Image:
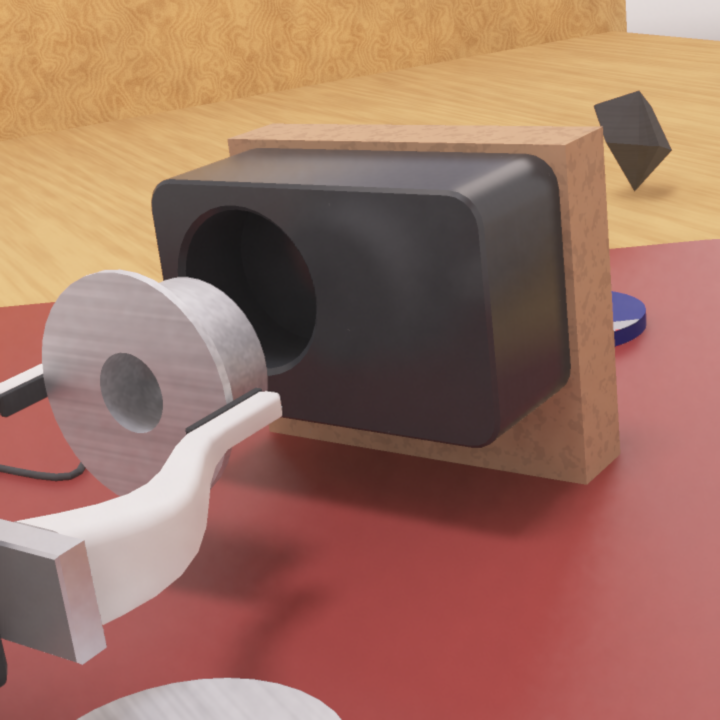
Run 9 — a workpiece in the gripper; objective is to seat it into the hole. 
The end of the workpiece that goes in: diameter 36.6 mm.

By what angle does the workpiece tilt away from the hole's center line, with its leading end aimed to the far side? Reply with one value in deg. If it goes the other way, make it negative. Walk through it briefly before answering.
If it were straight, the workpiece would be seen about 47° from end-on
It's seen about 45° from end-on
Its back end leans 47 - 45 = 2° to the near side, so its leading end points to the far side
Answer: 2

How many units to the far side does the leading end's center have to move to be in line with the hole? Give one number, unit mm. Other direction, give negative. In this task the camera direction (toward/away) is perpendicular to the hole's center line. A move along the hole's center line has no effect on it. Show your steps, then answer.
Leading end at [198, 362], hole at [245, 292]
Gap along the axis ≈ 24.1 mm
Pushed straight in, it lands at [268, 325]
Its miss has a component of 5.5 px to the near side
Scale that way ≈ 3.26 px/mm
Offset = 5.5 / 3.26 = 1.7 mm
Answer: 1.7
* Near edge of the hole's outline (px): [301, 263]
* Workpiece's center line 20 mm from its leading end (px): [132, 392]
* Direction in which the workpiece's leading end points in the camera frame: [0.56, -0.30, 0.78]
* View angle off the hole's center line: 44 deg
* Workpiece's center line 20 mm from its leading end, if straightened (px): [132, 395]
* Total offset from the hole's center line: 9.1 mm
